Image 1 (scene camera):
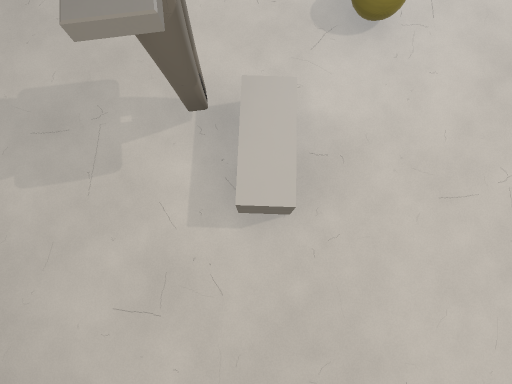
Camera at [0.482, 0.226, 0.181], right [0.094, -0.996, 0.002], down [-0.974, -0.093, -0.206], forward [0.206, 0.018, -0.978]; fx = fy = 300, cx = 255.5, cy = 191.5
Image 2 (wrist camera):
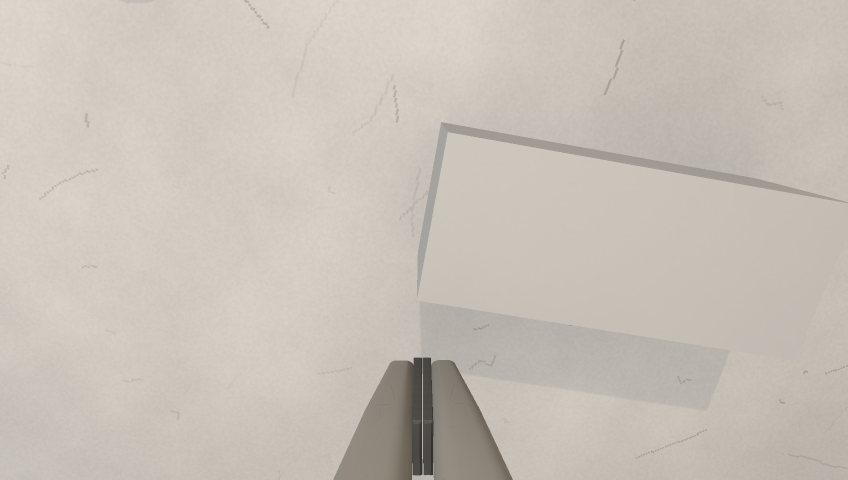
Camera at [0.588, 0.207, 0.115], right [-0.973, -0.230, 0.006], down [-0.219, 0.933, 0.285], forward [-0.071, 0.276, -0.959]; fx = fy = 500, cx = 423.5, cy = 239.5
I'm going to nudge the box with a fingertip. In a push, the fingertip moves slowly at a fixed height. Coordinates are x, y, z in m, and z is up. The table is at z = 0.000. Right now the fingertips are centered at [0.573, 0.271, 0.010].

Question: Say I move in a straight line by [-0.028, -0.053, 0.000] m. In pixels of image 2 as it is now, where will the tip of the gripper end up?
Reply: [603, 194]

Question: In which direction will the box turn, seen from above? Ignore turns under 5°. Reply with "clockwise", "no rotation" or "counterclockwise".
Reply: clockwise
